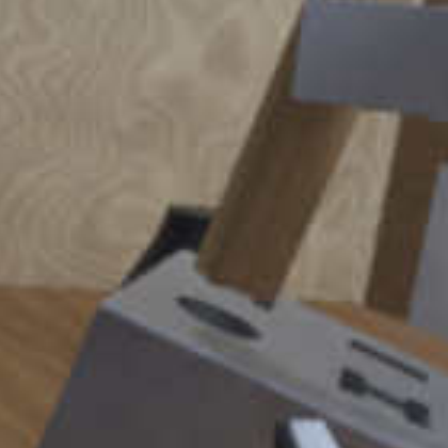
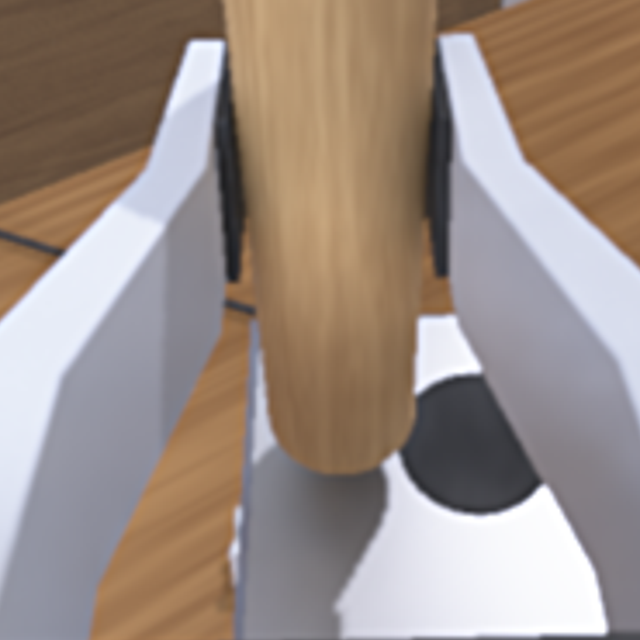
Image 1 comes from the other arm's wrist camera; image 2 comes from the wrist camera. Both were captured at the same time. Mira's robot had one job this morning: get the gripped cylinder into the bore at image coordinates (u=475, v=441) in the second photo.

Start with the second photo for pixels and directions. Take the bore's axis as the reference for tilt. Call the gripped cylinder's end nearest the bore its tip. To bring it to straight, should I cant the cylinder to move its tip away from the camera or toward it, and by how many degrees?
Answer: Tip away from the camera, 2°
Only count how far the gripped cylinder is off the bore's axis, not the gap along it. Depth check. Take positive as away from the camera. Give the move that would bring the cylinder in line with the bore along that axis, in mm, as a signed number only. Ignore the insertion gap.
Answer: +1.6
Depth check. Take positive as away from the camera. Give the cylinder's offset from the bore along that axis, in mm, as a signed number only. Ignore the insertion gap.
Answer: -1.6
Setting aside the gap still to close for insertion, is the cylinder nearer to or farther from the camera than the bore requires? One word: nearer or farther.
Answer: nearer
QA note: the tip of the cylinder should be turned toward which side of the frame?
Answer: Right
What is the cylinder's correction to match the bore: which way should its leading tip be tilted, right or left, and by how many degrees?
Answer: Right, 2 degrees
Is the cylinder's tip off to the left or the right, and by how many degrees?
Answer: The left, 2°
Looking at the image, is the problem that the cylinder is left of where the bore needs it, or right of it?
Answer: It's left of it.
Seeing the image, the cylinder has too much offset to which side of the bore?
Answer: The left
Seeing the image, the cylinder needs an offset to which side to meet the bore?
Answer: The right
